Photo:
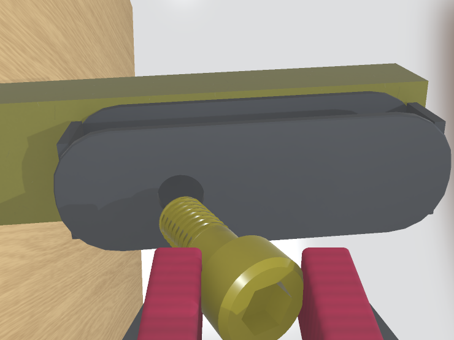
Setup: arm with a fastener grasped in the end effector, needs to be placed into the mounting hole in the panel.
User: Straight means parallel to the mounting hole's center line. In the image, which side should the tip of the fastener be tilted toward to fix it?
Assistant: Right
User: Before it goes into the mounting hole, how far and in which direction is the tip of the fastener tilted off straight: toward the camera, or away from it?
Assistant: 4° away from the camera
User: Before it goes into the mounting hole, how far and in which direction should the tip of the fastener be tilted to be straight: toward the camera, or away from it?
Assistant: 4° toward the camera
